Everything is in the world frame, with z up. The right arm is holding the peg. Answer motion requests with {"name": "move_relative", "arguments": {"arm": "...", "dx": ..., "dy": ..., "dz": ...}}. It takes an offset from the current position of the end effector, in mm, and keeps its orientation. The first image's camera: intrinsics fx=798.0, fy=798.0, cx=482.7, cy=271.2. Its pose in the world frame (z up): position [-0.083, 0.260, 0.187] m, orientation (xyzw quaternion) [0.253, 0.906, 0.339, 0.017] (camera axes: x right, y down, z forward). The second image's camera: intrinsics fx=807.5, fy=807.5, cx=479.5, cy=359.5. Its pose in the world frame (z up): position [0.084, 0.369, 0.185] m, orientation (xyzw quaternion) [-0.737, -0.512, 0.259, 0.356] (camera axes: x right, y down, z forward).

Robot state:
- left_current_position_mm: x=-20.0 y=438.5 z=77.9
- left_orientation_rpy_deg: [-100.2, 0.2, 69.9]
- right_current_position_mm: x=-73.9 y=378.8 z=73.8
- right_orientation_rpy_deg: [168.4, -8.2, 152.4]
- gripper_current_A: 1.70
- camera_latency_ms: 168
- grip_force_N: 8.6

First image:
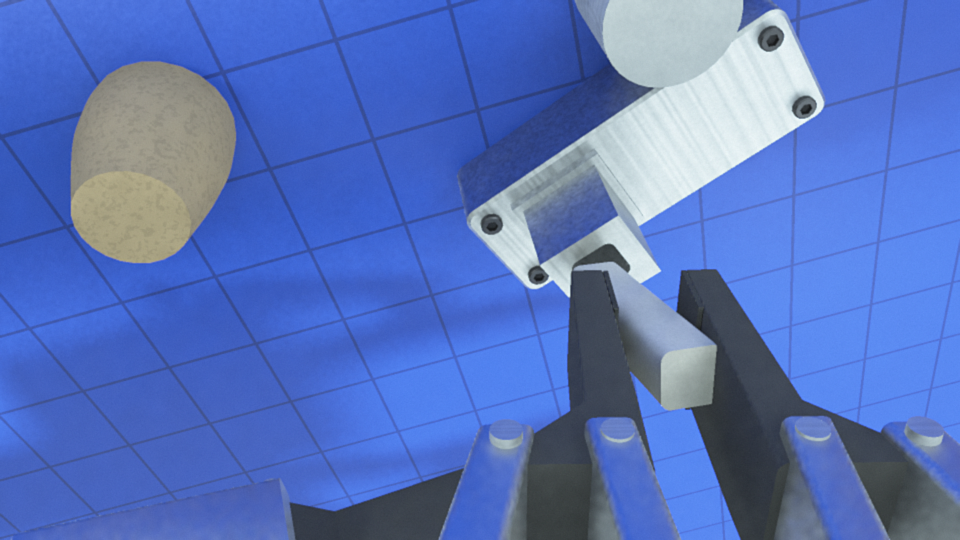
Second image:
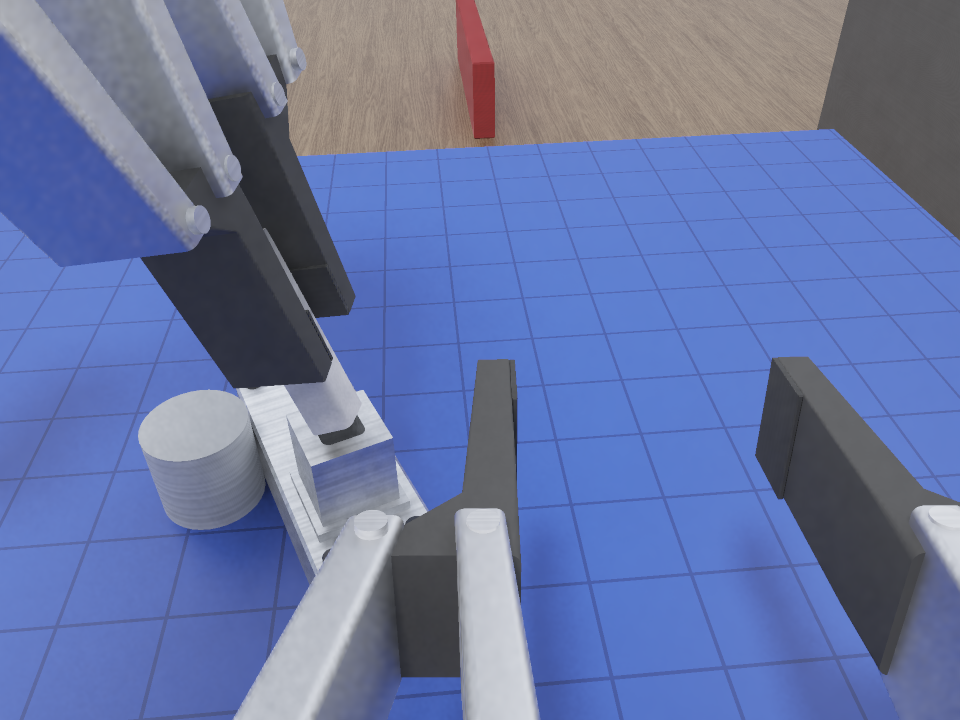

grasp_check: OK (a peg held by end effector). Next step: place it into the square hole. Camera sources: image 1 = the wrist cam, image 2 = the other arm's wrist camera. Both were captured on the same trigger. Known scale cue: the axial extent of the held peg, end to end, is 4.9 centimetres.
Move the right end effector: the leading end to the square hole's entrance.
{"name": "move_relative", "arguments": {"arm": "right", "dx": -2.9, "dy": 0.2, "dz": -5.0}}
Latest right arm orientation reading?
[168.4, -8.2, 152.4]
